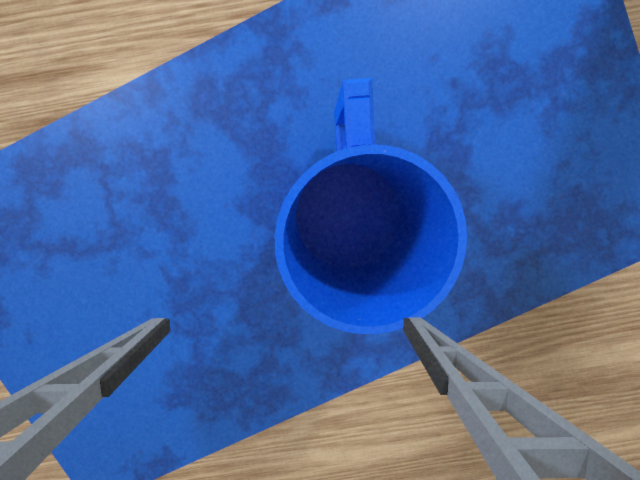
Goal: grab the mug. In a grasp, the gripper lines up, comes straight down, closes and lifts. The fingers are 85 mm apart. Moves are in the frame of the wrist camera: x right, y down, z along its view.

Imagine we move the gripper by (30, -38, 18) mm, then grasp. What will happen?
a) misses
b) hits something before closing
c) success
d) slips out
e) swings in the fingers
c

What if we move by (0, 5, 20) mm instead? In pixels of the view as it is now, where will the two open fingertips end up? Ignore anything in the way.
(190, 325) and (392, 325)

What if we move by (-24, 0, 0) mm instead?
(106, 324) and (339, 323)

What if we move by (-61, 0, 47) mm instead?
(87, 302) and (259, 302)

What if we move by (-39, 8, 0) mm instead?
(64, 346) and (298, 345)

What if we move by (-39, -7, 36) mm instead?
(118, 290) and (300, 290)

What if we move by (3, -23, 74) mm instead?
(229, 252) and (378, 253)

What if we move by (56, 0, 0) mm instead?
(325, 324) and (556, 324)

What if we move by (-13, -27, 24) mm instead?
(163, 247) and (360, 247)
